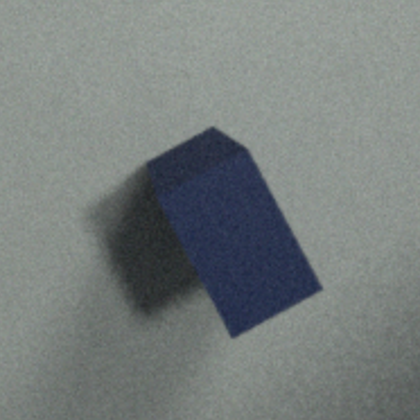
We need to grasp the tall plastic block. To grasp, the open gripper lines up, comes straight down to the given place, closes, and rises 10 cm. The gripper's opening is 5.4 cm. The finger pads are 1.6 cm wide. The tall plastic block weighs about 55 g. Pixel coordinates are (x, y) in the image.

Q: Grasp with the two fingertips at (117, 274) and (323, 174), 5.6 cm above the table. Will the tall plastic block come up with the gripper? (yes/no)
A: yes
